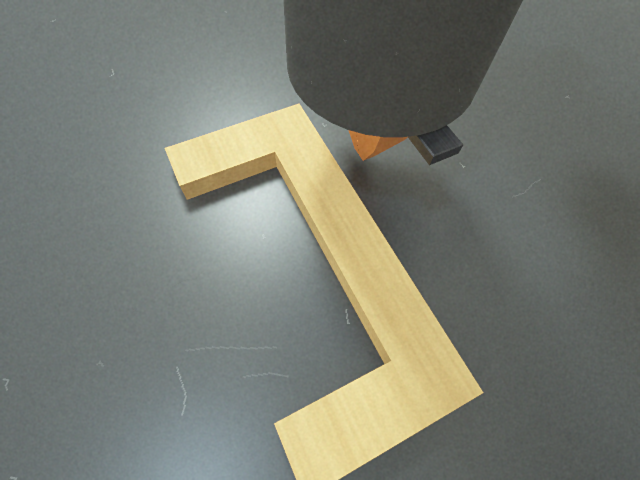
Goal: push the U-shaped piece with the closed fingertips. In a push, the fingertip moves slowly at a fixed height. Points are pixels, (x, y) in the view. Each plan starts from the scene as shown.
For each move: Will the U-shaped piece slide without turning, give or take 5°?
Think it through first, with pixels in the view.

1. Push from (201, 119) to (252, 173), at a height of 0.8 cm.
Center of mass: (322, 249)
The line of the push goes through the center of mass.
That leaves almost no lever to turn it.
Answer: Yes.

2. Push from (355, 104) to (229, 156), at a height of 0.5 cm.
Center of mass: (322, 249)
Looking along the push, its line passes 7.3 cm right of the center of mass.
Pushing on the right turns it counterclockwise.
Answer: No.
